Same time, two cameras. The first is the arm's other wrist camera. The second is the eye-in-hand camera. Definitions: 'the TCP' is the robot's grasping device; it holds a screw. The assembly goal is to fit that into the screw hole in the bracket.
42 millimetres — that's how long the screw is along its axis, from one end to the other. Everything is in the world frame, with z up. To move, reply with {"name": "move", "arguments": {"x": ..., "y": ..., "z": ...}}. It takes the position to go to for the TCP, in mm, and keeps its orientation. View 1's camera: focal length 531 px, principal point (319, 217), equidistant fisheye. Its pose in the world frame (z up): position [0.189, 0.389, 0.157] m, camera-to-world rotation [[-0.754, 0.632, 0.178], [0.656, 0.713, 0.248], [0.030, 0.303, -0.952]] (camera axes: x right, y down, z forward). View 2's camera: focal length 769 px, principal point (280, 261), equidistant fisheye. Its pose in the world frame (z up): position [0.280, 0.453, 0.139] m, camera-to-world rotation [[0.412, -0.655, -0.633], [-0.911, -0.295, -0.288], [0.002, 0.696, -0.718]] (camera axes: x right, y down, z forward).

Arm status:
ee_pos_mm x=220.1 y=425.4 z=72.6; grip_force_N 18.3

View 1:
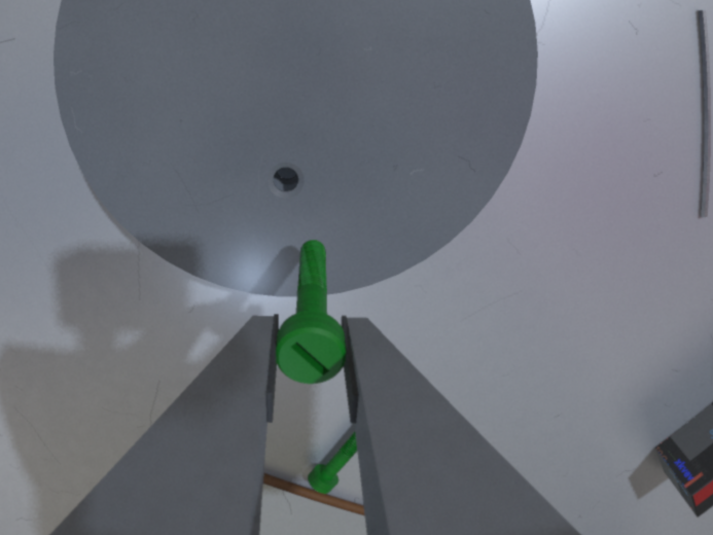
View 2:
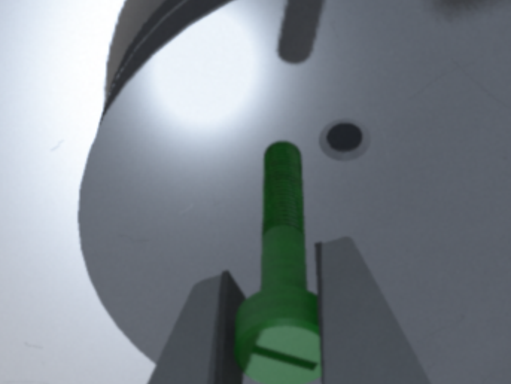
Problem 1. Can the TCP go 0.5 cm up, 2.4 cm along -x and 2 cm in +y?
{"name": "move", "arguments": {"x": 196.1, "y": 445.4, "z": 77.6}}
